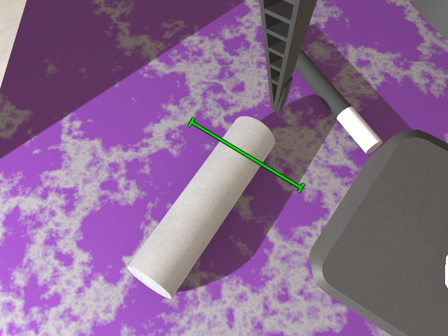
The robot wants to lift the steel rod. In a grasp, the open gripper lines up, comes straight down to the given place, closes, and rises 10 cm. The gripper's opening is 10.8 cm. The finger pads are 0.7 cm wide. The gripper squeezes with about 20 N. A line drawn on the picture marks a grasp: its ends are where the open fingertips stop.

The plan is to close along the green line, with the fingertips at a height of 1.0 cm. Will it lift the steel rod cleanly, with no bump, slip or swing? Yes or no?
No
